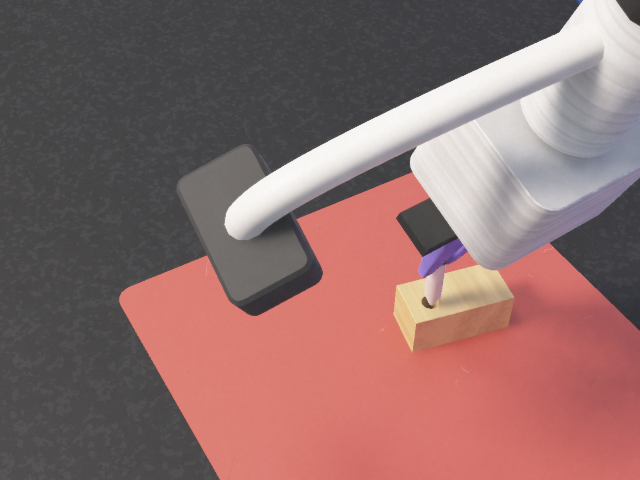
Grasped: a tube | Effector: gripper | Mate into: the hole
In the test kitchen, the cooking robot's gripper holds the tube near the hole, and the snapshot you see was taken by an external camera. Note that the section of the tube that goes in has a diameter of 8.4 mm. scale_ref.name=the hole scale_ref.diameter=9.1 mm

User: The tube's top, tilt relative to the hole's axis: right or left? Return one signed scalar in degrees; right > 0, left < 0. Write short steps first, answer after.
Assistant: Leading end at x=431, y=303
20 mm back along its center line: x=435, y=277
If it were straight, that would be at x=435, y=277
The difference has a component of 0.0 px right
At about 2.05 px/mm, that's 0.0 / 2.05 = 0.0 mm
Its top leans asin(0.0 / 20) = 0° that way
Answer: 0
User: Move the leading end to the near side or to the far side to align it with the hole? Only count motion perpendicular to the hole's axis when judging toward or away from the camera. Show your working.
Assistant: Leading end at x=431, y=303, hole at x=430, y=301
Gap along the axis ≈ 1.4 mm
Pushed straight in, it lands at x=431, y=305
Its miss has a component of 3.5 px to the near side
Scale that way ≈ 1.5 px/mm
Offset = 3.5 / 1.5 = 2.3 mm
Answer: far side
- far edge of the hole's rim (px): x=431, y=295
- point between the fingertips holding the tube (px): x=437, y=266
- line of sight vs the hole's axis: 40°
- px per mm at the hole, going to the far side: 1.5
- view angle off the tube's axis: 40°
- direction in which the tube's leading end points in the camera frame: [-0.01, 0.69, 0.72]
